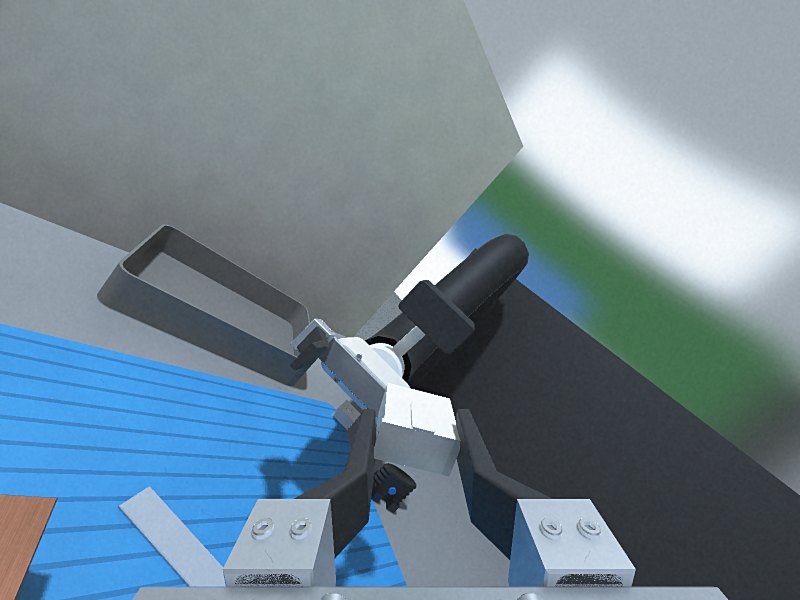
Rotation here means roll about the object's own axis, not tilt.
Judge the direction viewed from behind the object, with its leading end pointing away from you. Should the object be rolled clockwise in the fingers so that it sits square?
No

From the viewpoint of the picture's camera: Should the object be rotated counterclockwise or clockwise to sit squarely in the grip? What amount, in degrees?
16° counterclockwise

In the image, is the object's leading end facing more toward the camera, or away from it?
Away
